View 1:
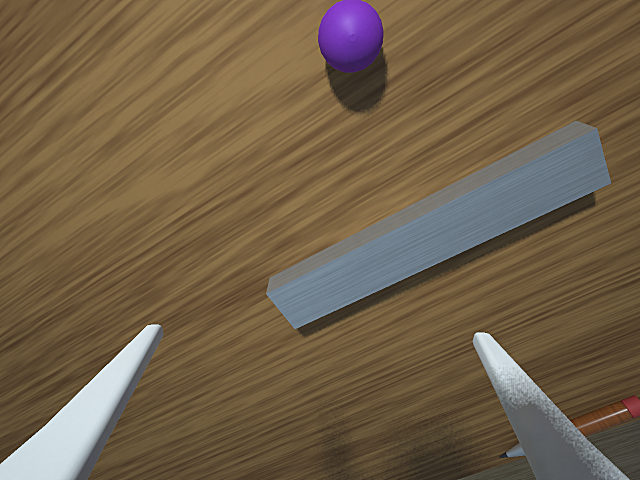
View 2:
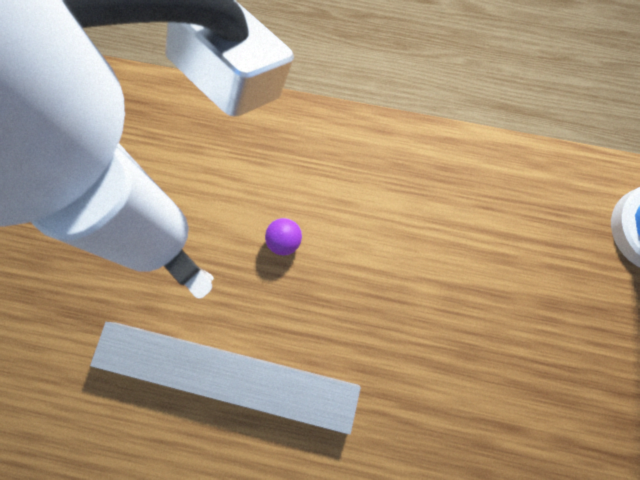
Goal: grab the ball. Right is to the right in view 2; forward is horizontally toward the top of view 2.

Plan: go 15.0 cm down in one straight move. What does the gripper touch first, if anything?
Nothing
